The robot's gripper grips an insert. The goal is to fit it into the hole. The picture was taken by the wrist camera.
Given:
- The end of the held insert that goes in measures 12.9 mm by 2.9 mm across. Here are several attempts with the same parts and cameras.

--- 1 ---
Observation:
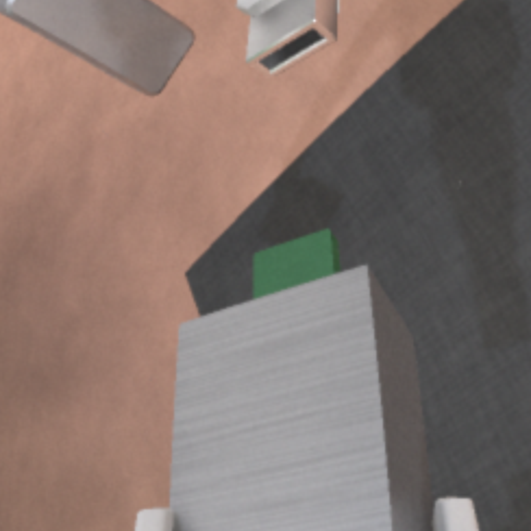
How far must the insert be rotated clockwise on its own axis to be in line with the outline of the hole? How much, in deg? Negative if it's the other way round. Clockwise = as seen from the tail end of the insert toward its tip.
-16
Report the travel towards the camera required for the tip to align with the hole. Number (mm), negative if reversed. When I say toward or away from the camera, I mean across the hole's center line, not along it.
2.3
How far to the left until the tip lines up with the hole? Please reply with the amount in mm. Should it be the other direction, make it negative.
2.1
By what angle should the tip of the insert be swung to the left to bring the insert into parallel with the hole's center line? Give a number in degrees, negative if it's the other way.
-3
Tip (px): (295, 245)
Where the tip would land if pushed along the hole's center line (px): (301, 60)
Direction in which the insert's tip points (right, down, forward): [-0.03, -0.89, 0.46]

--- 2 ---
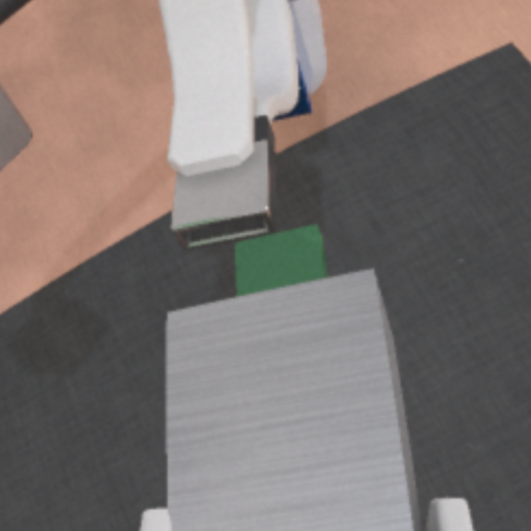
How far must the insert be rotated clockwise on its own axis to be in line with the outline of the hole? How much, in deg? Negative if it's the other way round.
1
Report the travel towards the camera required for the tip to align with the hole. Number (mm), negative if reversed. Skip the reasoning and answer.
-7.3
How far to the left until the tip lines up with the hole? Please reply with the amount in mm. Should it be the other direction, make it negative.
8.5
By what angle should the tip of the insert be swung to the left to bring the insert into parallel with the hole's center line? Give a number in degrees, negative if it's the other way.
-3
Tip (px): (278, 238)
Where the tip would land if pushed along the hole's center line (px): (277, 201)
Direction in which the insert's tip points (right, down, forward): [-0.08, -0.90, 0.42]
